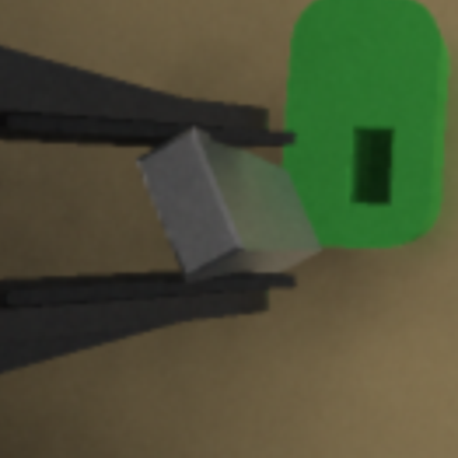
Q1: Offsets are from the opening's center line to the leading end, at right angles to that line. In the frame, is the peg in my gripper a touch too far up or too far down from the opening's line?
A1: down
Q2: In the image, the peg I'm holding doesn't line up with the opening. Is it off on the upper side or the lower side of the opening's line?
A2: lower
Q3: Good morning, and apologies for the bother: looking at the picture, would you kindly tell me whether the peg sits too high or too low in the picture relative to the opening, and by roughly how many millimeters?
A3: Too low, by 9.9 mm
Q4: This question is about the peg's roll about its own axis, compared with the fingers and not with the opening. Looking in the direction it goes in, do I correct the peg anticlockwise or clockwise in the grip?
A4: clockwise
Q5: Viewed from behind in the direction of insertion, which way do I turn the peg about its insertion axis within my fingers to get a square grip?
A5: Clockwise
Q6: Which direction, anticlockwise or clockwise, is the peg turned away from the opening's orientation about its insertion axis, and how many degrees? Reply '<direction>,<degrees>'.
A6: anticlockwise,28
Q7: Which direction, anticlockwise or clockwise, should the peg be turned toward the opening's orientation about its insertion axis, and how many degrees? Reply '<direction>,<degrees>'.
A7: clockwise,28
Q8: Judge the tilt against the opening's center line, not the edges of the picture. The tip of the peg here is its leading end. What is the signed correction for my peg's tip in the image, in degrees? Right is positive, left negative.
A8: 3°
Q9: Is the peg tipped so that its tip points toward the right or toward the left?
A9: Its tip points toward the left.
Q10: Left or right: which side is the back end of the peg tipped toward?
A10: Right
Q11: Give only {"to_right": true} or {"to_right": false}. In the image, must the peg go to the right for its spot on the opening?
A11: {"to_right": true}
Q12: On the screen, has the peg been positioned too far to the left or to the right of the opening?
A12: It has been positioned too far to the left.
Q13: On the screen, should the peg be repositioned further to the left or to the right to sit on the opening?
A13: It should be repositioned further to the right.
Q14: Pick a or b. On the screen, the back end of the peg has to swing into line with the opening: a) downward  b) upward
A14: a
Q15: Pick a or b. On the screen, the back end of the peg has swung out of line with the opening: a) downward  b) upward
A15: b
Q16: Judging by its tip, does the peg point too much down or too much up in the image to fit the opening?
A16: down
